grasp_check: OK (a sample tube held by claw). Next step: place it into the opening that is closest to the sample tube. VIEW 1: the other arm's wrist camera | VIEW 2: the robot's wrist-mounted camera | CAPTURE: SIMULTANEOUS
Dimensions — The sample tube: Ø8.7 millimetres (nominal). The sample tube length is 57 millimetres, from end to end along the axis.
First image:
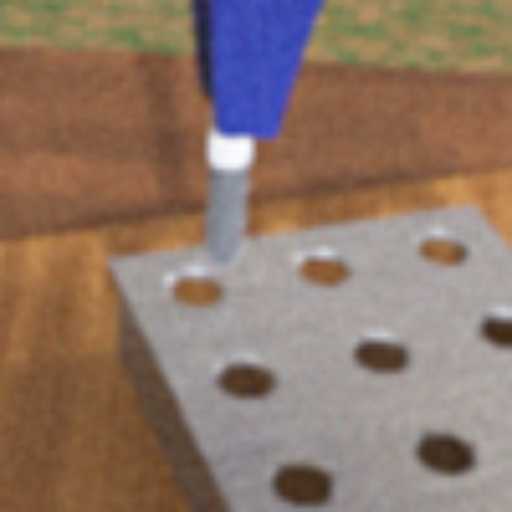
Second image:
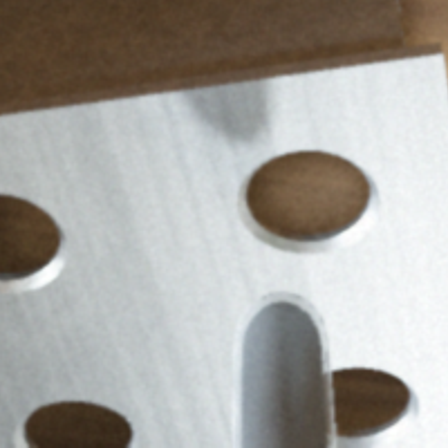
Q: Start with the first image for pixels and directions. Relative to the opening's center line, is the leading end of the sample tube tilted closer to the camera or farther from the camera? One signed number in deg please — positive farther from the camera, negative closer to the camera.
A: -1.0
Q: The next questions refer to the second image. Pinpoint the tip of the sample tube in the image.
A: (281, 304)
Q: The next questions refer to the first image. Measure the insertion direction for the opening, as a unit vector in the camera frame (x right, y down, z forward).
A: [0.01, 0.81, 0.59]
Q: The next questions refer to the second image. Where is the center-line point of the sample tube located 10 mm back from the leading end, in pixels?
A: (283, 397)
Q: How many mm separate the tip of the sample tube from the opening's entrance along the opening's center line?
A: 8.0 mm
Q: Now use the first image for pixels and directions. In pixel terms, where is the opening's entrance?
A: (196, 288)
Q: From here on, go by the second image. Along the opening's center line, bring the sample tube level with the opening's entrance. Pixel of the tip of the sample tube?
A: (281, 238)
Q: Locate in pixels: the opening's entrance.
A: (308, 203)
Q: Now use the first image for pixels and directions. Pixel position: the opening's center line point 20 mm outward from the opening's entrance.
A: (202, 215)
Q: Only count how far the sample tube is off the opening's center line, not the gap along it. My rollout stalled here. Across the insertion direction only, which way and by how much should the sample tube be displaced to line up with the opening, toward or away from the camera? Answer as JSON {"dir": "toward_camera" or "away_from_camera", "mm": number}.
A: {"dir": "away_from_camera", "mm": 1.5}
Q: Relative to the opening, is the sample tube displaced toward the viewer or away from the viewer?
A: Toward the viewer
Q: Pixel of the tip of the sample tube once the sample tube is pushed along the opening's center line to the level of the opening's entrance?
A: (219, 294)
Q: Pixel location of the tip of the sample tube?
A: (222, 266)
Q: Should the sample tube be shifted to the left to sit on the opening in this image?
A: Yes
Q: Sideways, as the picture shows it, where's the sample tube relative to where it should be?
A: Too far right
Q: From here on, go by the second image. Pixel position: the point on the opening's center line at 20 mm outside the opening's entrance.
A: (312, 384)
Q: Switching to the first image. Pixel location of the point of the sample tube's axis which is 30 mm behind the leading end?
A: (229, 150)
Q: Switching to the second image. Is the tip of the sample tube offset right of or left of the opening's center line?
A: left
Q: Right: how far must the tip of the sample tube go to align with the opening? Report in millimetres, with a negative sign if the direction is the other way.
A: 2.7
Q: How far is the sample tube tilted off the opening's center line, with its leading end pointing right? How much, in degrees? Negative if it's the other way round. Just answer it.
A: -1.4
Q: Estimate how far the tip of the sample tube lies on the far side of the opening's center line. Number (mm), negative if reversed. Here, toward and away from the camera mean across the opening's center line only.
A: 4.8
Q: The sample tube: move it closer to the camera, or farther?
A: Closer
